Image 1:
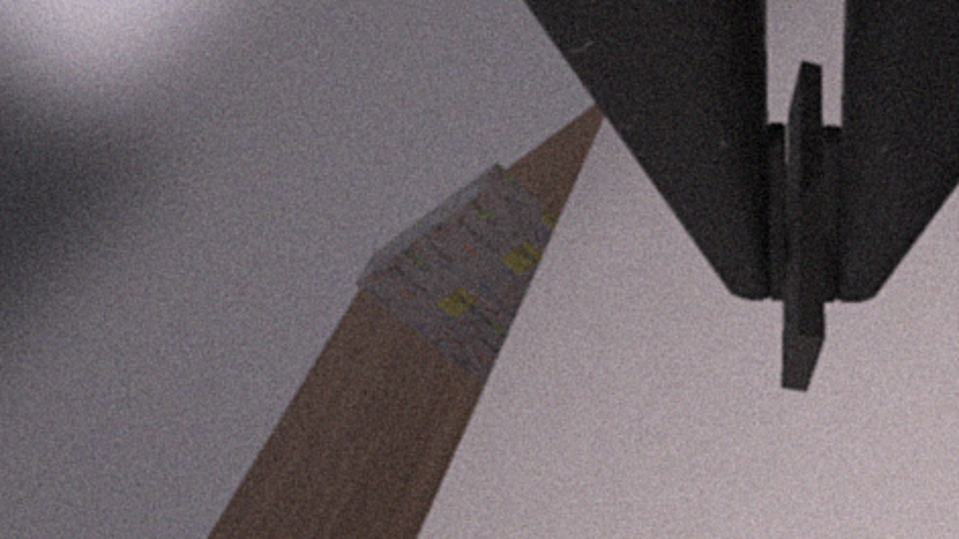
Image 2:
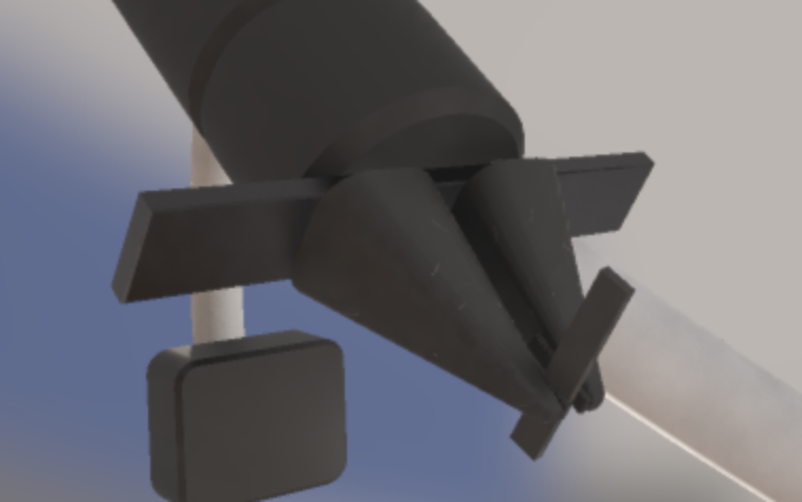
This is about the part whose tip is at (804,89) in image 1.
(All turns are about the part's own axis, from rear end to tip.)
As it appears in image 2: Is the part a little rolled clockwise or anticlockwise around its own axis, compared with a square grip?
Anticlockwise
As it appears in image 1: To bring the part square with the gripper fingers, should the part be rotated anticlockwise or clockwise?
Anticlockwise
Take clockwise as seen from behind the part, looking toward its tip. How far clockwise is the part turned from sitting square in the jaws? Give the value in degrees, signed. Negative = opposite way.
13
